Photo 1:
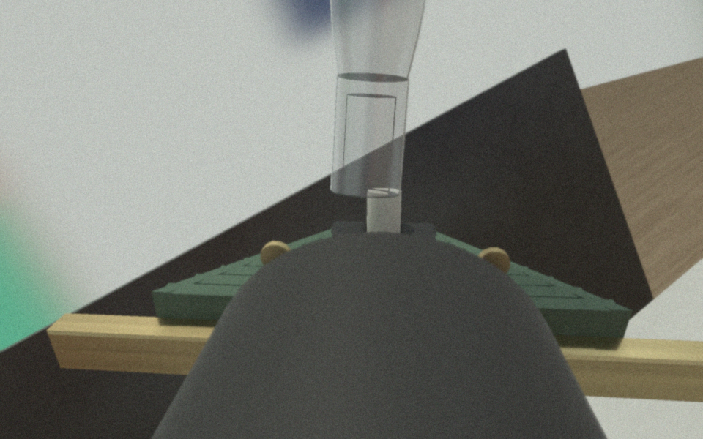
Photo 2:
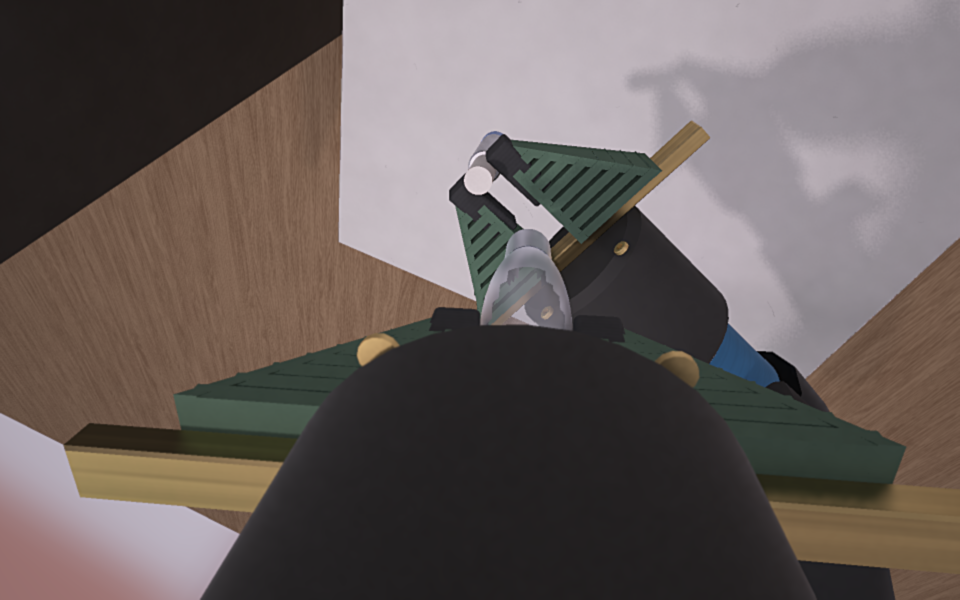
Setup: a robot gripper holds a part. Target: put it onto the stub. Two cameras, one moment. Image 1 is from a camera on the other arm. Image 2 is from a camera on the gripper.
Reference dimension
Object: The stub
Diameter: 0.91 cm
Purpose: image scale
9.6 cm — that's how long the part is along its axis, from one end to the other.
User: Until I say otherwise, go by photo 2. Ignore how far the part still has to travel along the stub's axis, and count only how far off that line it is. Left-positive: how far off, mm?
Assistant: -16.9 mm

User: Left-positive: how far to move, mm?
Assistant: 16.9 mm

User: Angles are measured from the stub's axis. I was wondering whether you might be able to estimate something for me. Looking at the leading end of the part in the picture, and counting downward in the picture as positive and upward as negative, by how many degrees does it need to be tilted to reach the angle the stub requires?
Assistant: -3°

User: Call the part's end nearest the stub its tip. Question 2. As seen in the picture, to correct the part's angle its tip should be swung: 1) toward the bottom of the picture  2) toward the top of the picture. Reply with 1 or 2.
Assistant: 2

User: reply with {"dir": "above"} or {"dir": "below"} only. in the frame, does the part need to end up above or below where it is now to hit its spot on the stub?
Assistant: {"dir": "above"}
